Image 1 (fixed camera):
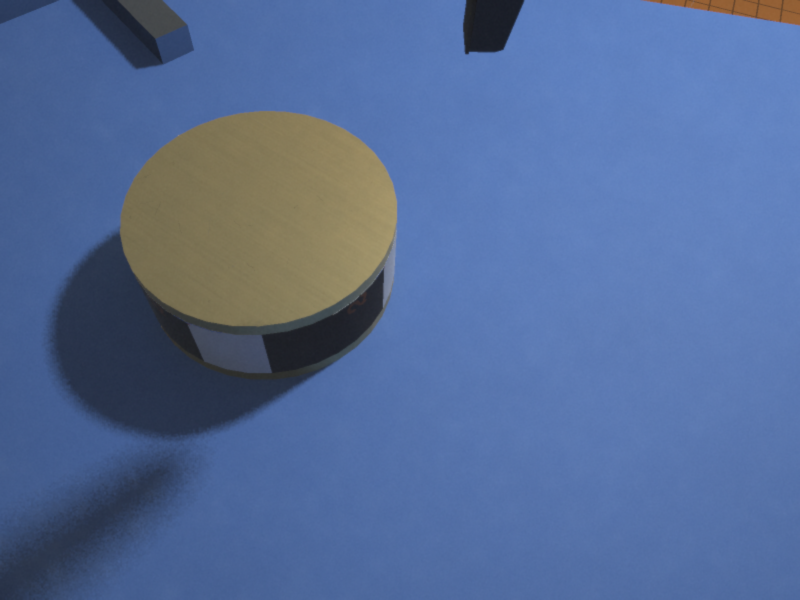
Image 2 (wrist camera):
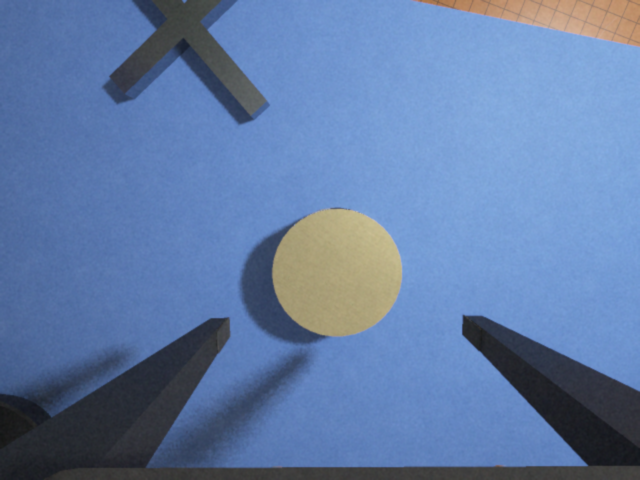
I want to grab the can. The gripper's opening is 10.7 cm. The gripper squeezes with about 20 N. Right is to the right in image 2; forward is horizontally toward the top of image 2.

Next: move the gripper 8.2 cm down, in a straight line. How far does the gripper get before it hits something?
All the way

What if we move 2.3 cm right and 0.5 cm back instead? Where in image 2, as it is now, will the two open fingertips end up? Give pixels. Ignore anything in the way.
[279, 337] and [511, 336]

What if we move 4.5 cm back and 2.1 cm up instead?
[220, 447] and [475, 446]

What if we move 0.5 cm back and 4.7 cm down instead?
[250, 307] and [431, 305]
